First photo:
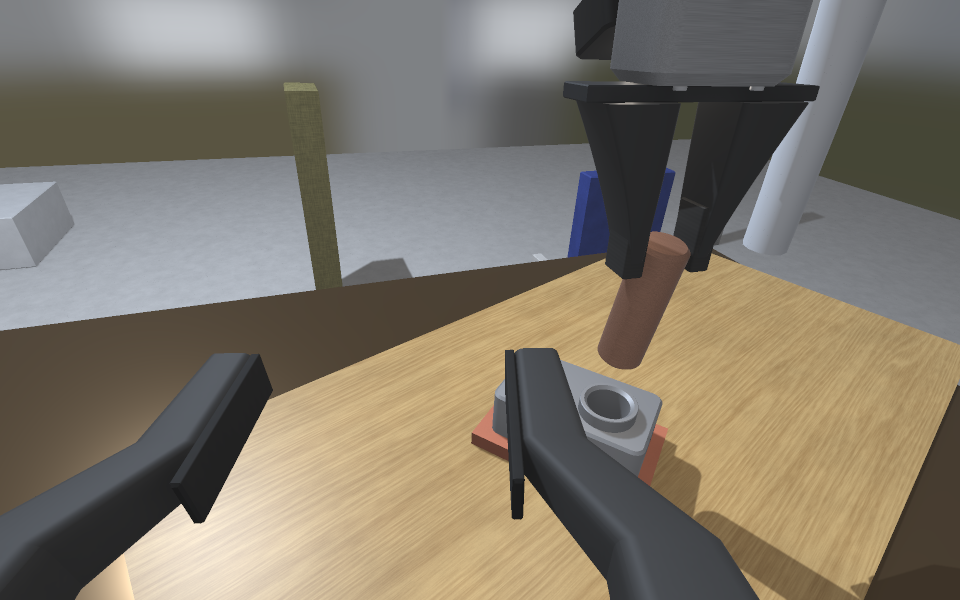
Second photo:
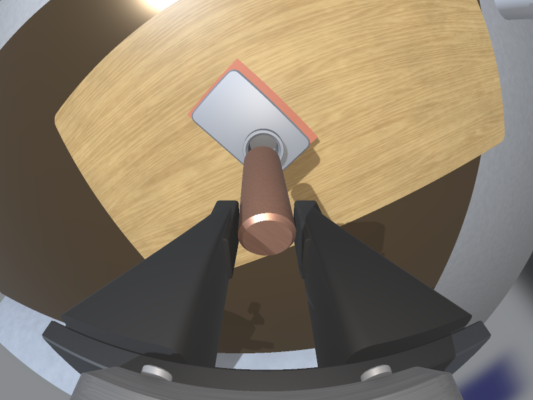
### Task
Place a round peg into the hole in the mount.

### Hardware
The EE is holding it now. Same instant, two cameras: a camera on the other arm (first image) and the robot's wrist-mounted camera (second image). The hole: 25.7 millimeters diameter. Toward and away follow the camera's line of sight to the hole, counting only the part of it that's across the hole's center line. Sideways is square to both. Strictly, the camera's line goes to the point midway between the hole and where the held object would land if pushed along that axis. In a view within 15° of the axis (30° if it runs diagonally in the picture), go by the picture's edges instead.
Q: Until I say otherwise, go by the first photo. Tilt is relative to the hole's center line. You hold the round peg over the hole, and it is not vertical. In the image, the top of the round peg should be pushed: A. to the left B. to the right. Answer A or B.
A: A

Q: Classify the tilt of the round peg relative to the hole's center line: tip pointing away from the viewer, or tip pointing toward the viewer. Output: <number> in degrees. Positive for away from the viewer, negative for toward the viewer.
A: 5

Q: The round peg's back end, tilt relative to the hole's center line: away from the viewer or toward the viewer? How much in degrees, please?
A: 5 degrees toward

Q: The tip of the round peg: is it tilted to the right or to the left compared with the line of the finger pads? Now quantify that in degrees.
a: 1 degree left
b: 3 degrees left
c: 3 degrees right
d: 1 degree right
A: b
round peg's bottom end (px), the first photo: (618, 355)
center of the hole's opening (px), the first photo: (609, 401)
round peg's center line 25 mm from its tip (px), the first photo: (632, 322)
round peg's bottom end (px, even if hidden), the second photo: (262, 161)
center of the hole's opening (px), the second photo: (263, 150)
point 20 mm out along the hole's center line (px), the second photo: (263, 157)
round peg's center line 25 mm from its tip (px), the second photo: (263, 179)
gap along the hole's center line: 34 mm
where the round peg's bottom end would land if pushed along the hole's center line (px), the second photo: (262, 149)
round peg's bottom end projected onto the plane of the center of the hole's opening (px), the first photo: (607, 400)
